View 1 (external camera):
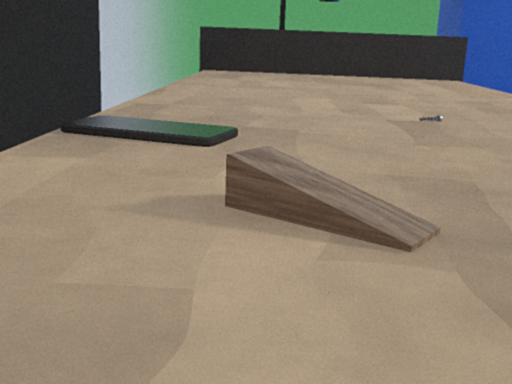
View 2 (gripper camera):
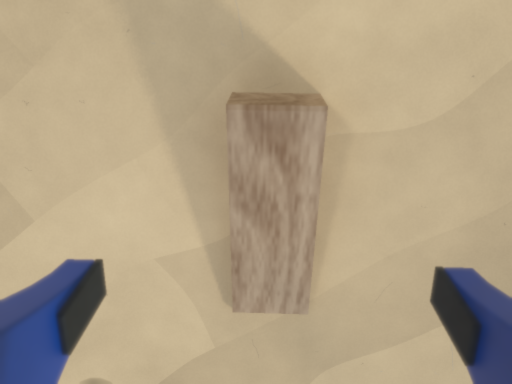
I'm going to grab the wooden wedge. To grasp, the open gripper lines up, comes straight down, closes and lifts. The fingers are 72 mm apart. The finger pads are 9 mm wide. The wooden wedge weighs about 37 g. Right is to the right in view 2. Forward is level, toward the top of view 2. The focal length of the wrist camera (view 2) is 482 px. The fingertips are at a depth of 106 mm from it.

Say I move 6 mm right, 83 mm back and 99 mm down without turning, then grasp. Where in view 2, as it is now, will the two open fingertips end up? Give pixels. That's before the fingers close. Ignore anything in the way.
[204, 323] and [357, 327]

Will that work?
No

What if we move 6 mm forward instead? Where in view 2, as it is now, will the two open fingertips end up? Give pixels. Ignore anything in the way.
[102, 252] and [435, 259]

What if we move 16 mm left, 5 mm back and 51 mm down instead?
[109, 209] and [331, 214]

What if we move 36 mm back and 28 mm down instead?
[148, 334] and [387, 341]

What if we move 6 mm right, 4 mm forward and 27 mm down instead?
[155, 211] and [423, 216]

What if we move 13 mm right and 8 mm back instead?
[164, 306] and [485, 313]

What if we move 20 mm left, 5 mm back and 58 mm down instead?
[103, 200] and [316, 204]

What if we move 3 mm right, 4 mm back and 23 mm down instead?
[144, 246] and [414, 251]
